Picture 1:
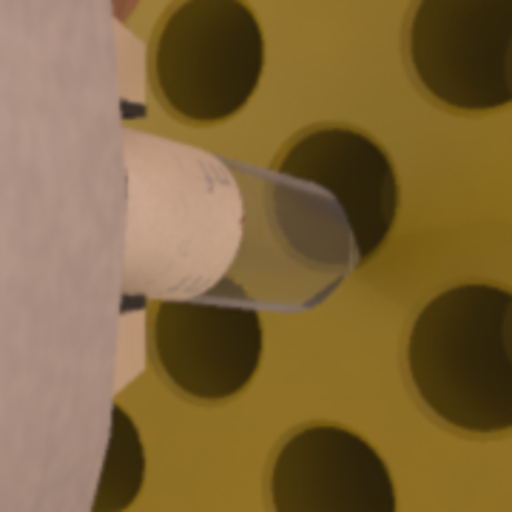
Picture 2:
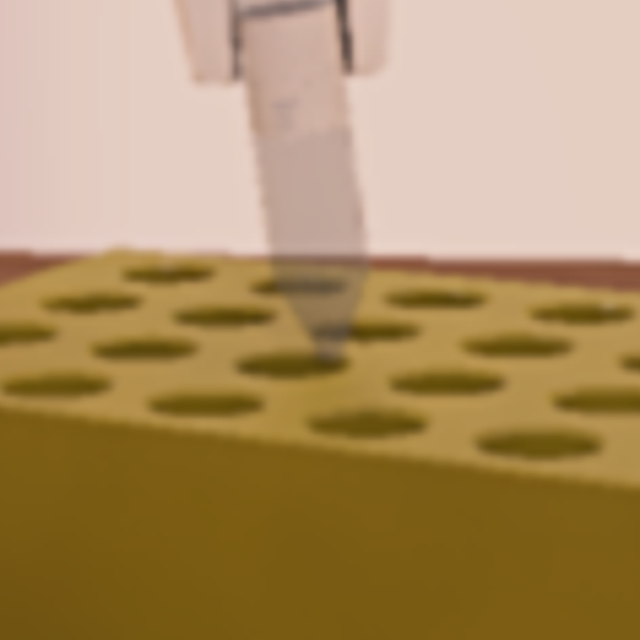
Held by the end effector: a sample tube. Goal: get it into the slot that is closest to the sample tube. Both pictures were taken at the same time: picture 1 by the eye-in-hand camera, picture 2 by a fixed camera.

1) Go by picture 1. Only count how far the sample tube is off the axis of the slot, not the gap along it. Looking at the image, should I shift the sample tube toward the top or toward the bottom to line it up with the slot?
Shift it toward the top of the image.
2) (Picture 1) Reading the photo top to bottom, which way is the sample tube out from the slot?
Toward the bottom
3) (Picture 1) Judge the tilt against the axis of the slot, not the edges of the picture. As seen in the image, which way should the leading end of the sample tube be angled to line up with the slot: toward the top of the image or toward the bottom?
top
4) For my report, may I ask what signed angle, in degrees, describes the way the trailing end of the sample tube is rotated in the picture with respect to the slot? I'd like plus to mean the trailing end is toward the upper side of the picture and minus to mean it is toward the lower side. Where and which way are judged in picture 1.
+7.1°
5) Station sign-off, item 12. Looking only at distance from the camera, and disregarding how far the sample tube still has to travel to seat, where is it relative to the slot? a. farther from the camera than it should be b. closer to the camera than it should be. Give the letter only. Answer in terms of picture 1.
b
